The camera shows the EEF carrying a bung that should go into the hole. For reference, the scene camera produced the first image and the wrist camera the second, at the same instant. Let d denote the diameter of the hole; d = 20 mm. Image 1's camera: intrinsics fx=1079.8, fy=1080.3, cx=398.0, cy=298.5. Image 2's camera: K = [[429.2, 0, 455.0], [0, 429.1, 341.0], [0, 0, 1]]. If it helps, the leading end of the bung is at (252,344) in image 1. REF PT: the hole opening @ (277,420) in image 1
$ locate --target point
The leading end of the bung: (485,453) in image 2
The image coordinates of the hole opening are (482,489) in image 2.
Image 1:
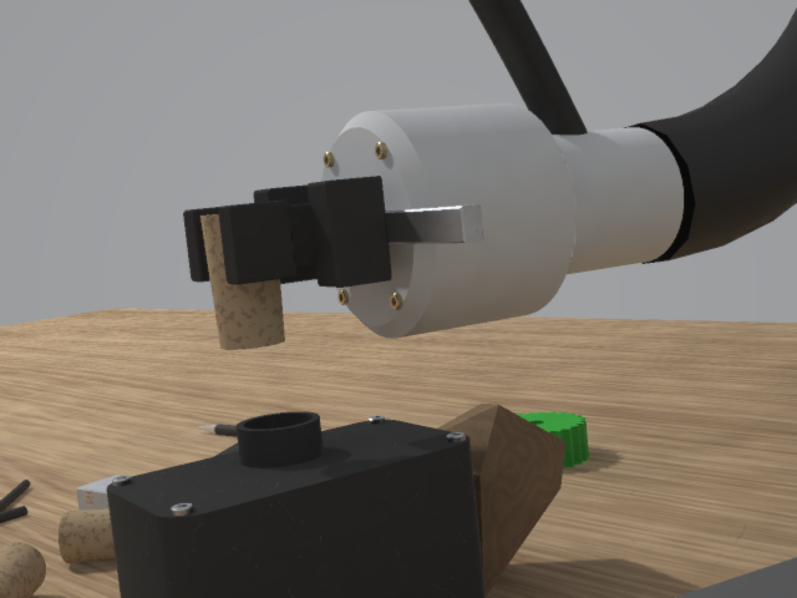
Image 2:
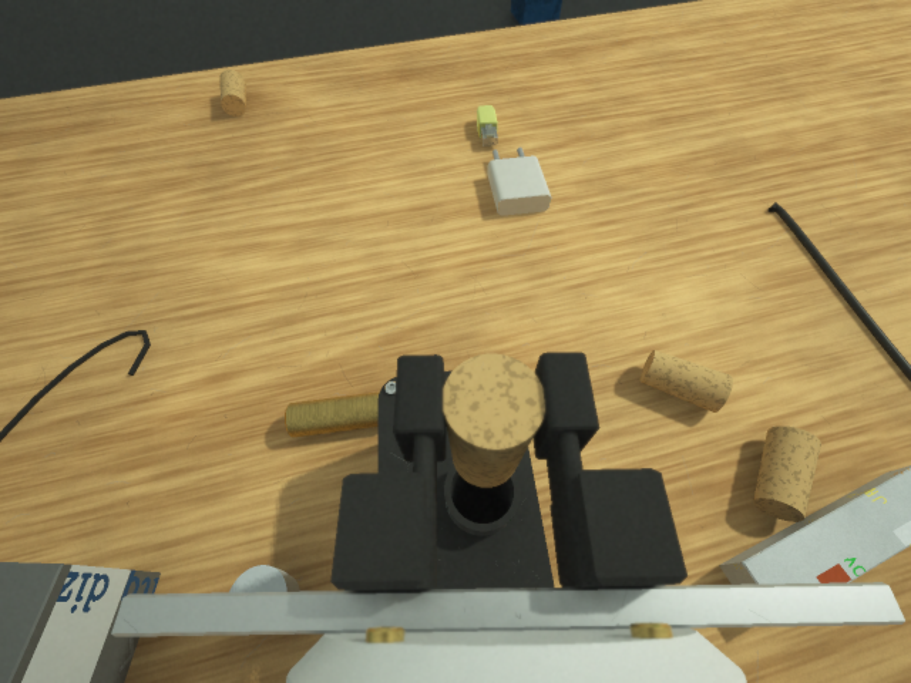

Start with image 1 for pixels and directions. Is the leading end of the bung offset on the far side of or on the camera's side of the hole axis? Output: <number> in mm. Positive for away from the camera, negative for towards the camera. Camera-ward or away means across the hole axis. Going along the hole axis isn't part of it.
-1.6
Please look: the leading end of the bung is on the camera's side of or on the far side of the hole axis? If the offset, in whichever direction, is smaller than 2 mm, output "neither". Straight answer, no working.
neither
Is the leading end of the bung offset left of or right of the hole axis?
Left
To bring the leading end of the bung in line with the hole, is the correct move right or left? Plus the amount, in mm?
Right, 4.6 mm
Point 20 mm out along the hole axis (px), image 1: (270,352)
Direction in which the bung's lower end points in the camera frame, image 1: [0.10, 0.99, 0.10]
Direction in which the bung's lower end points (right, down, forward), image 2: [0.01, 0.52, 0.86]
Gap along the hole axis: 23.1 mm
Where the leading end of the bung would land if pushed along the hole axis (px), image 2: (482,474)
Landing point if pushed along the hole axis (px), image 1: (262,424)
